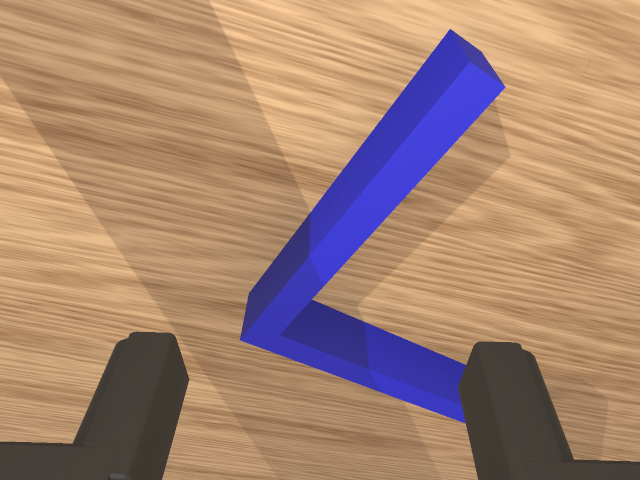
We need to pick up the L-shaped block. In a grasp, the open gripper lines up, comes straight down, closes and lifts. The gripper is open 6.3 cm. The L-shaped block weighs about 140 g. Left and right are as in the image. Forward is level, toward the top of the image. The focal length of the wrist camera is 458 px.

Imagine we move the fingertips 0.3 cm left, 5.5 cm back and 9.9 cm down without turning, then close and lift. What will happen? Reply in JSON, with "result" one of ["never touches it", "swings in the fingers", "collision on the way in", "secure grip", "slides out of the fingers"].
{"result": "secure grip"}

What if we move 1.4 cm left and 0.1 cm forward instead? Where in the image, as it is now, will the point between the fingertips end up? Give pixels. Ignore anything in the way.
(260, 358)

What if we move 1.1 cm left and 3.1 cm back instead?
(282, 427)

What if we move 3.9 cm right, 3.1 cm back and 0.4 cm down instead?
(465, 420)

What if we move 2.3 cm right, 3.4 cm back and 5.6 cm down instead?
(388, 284)
